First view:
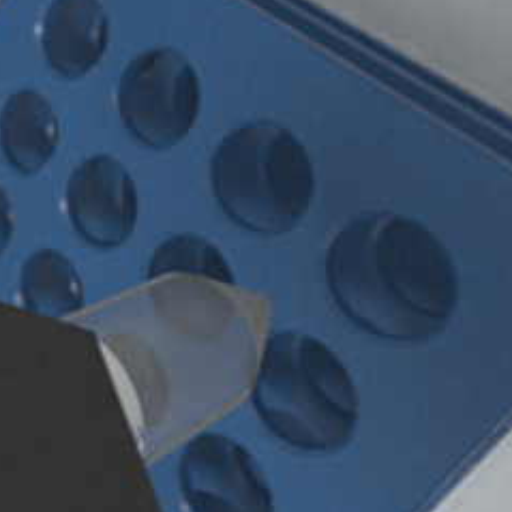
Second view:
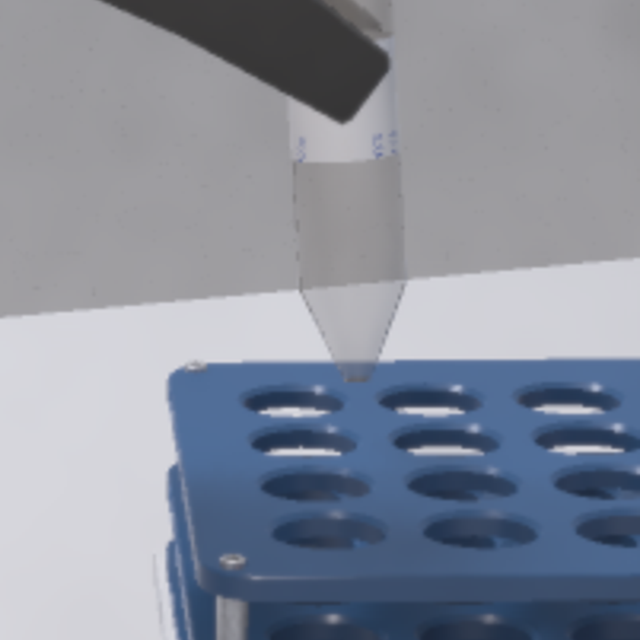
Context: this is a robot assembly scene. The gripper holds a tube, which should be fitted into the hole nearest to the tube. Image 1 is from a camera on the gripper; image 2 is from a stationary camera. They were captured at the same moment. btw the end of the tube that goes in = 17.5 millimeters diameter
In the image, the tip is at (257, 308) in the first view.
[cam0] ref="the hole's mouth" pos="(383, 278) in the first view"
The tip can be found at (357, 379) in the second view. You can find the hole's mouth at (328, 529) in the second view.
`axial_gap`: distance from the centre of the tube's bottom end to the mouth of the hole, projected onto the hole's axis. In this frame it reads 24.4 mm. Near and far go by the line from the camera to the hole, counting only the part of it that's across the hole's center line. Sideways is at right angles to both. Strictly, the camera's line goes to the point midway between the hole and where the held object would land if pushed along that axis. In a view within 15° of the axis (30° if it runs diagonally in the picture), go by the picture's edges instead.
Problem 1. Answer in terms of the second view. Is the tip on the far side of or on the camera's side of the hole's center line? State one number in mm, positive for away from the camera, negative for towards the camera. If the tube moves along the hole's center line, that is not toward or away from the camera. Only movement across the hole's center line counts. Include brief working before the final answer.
The second view: tip at (357, 379), hole at (328, 529)
The first view: tip at (257, 308), hole at (383, 278)
Let g be the gap along the axis, d the offset away from the second view's camera, and s the offset to the right in the second view
s ≈ 4.2 mm
In the second view it looks 24.9 mm out along the axis: 0.95 g + 0.32 d = 24.9
In the first view it looks 16.2 mm out along the axis: 0.41 g + 0.83 d + 0.37 s = 16.2
Solving: g = 24.3 mm, d = 5.6 mm
Answer: 5.6

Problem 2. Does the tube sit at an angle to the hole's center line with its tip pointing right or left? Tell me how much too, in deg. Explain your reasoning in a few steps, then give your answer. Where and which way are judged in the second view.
Tip at (357, 379)
30 mm back along its center line: (347, 201)
If it were straight, that would be at (361, 203)
The difference has a component of 13.8 px left
At about 6.21 px/mm, that's 13.8 / 6.21 = 2.2 mm
Its tail end leans asin(2.2 / 30) = 4° that way, so its tip points right
Answer: 4° right

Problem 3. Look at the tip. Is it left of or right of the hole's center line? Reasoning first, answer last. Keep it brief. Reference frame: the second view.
Tip at (357, 379), hole at (328, 529)
Gap along the axis ≈ 24.4 mm
Pushed straight in, it lands at (353, 519)
Its miss has a component of 25.4 px right
Scale that way ≈ 6.08 px/mm
Offset = 25.4 / 6.08 = 4.2 mm
Answer: right

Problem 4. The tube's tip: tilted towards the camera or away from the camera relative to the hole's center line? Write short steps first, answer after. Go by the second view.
If it were straight, the tube would be seen about 74° from end-on
It's seen about 78° from end-on
Its tail end leans 78 - 74 = 4° away from the camera, so its tip points towards the camera
Answer: towards
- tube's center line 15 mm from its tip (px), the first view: (195, 340)
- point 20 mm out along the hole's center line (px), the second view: (330, 414)
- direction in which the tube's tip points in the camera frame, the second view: [0.09, 0.97, 0.23]
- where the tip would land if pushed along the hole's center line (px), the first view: (338, 282)

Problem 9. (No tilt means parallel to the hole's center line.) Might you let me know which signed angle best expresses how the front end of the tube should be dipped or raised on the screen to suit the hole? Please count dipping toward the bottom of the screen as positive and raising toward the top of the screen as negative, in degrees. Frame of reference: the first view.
+6°

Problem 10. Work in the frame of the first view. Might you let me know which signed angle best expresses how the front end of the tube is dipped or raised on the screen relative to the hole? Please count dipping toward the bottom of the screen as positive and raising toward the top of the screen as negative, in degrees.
-6°
